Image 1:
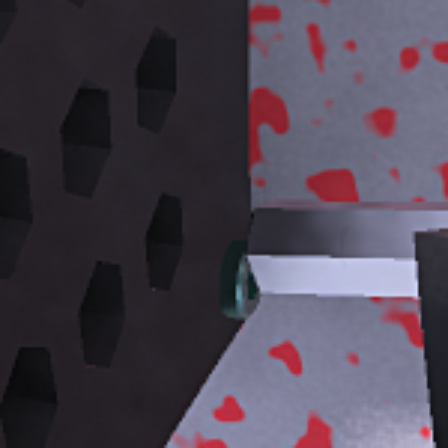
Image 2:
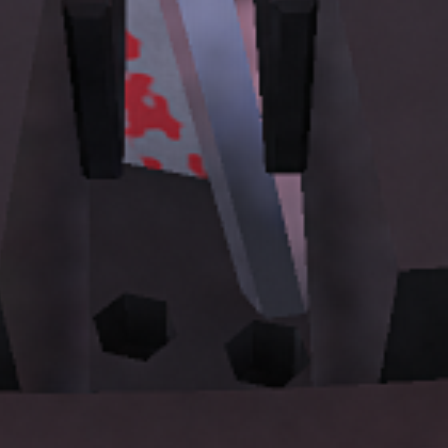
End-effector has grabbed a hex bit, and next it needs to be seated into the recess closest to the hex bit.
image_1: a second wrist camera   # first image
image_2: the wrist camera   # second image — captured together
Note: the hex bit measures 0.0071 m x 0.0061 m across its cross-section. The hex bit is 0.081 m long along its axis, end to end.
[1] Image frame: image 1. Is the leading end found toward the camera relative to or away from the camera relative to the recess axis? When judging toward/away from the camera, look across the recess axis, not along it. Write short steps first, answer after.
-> Image 1: leading end at [263, 245], recess at [165, 242]
Image 2: leading end at [283, 288], recess at [267, 354]
Let g be the gap along the axis, d the offset away from image 1's camera, and s the offset downward in image 1
s ≈ -0.6 mm
In image 1 it looks 7.3 mm out along the axis: 0.93 g + 0.37 d = 7.3
In image 2 it looks 1.0 mm across the axis (right is positive): 0.61 d + 0.79 s = 1.0
Solving: g = 6.9 mm, d = 2.4 mm
=> Away
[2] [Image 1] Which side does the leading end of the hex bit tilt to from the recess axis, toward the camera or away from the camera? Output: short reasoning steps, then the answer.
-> If it were straight, the hex bit would be seen about 72° from end-on
It's seen about 63° from end-on
Its tail end leans 72 - 63 = 9° toward the camera, so its leading end points away from the camera
=> Away
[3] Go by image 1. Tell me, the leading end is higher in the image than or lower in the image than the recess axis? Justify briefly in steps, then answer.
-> Leading end at [263, 245], recess at [165, 242]
Gap along the axis ≈ 6.9 mm
Pushed straight in, it lands at [178, 234]
Its miss has a component of 9.0 px up in the image
Scale that way ≈ 13.83 px/mm
Offset = 9.0 / 13.83 = 0.7 mm
=> Higher
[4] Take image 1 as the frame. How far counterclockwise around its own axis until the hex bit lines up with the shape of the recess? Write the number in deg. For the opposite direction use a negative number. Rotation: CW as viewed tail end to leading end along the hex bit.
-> -16
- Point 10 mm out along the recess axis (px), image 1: [292, 258]
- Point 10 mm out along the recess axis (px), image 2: [271, 289]
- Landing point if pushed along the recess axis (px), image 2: [279, 332]
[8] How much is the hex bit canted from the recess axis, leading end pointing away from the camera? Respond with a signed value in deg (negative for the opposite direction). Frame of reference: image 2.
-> 4
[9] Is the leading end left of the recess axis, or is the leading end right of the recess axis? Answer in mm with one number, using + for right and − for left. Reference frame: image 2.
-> 1.0
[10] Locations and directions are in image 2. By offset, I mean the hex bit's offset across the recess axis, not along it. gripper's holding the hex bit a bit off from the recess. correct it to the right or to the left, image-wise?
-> to the left
